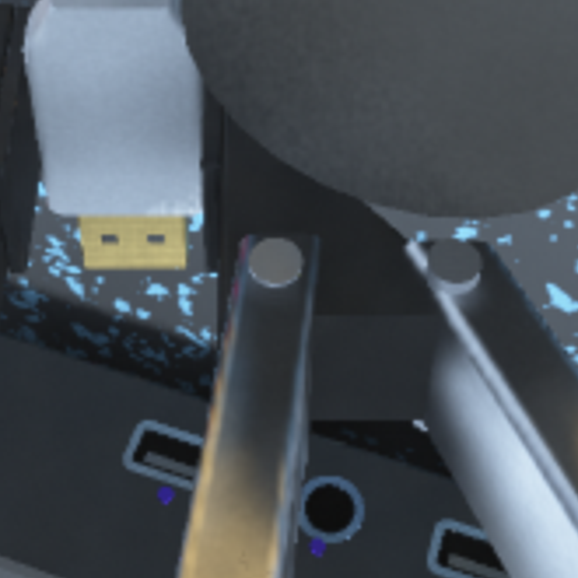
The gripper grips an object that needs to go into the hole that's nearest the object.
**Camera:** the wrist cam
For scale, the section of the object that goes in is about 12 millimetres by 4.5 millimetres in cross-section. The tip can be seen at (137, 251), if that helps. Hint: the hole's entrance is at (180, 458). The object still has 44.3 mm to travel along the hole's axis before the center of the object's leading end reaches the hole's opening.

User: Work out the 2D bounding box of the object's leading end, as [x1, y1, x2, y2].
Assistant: [84, 235, 189, 268]
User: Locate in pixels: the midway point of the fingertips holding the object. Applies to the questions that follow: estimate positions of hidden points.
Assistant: (125, 60)
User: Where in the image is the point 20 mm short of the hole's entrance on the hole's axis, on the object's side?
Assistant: (174, 381)
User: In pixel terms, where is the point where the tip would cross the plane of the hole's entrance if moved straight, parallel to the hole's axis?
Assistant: (155, 440)
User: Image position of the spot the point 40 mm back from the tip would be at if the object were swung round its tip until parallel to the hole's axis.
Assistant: (113, 14)
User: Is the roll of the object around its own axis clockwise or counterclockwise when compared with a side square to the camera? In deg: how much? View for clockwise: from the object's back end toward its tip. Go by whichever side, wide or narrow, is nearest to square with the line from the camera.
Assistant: Clockwise, 8 degrees
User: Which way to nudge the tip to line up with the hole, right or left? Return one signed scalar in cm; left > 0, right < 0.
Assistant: -0.3
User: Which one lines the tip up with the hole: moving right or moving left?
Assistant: Right
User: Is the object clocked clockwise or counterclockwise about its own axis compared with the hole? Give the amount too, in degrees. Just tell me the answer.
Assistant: Counterclockwise, 19 degrees
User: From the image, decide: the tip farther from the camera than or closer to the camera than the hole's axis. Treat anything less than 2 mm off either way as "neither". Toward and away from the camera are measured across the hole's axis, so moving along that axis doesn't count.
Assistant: Farther
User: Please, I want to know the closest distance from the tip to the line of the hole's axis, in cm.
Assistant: 0.4 cm
